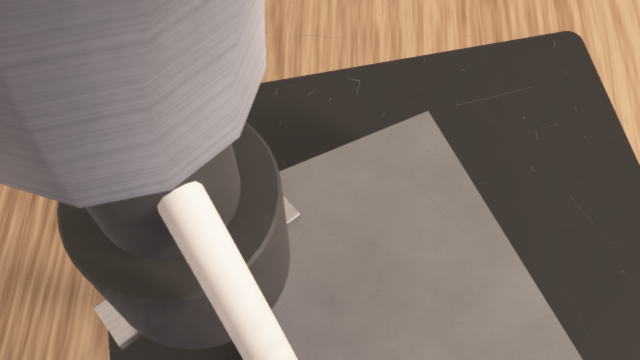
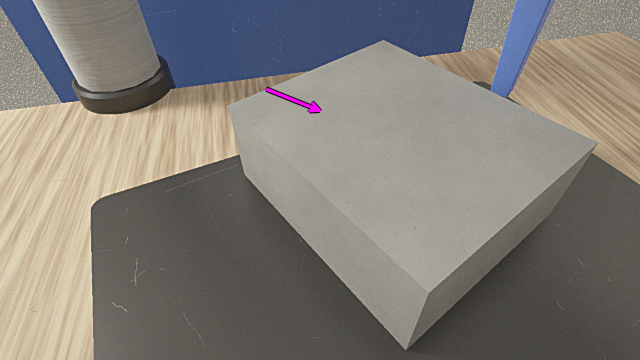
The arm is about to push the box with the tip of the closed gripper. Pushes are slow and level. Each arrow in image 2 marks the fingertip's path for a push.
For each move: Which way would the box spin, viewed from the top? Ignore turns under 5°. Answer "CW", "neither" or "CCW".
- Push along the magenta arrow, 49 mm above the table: neither
